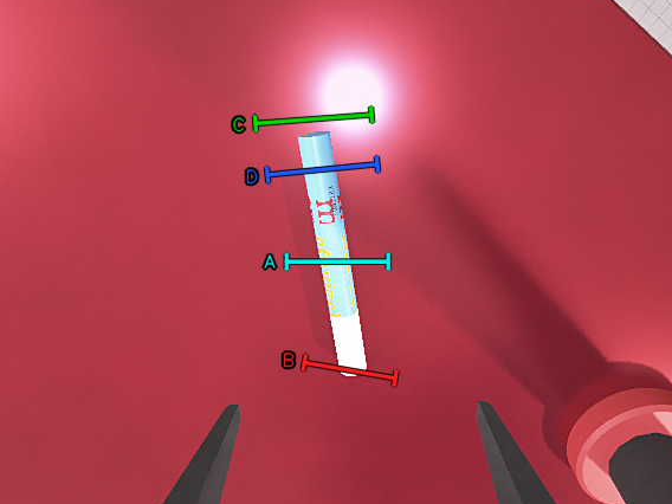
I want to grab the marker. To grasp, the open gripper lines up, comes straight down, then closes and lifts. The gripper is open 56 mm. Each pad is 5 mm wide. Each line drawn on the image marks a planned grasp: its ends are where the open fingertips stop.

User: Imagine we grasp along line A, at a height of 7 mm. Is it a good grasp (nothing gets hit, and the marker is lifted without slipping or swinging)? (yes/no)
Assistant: yes
